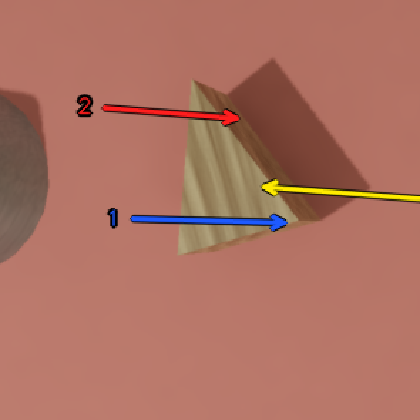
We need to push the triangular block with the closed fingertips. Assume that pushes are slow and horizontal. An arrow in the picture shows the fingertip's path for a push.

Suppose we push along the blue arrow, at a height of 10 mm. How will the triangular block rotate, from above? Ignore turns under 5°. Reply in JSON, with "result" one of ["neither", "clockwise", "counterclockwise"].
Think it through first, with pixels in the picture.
The push goes from (133, 218) to (284, 222).
In the picture, it goes mostly right.
The center of mass is at (239, 187).
The push's line passes below the center of mass.
Pushing right, below the center of mass, turns it counterclockwise.
Answer: {"result": "counterclockwise"}
